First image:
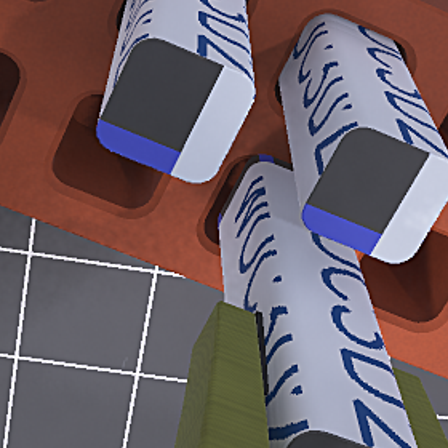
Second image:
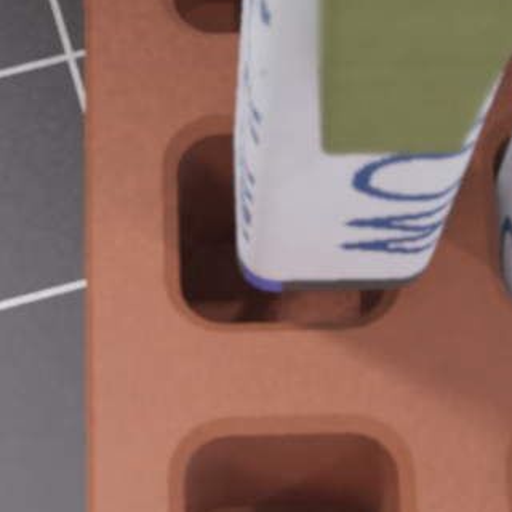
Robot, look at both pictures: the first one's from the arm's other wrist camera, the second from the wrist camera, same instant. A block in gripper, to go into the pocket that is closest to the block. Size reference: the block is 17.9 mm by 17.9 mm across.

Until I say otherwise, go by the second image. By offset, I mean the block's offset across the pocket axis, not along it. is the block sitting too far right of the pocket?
yes
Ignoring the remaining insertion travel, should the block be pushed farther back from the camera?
No.
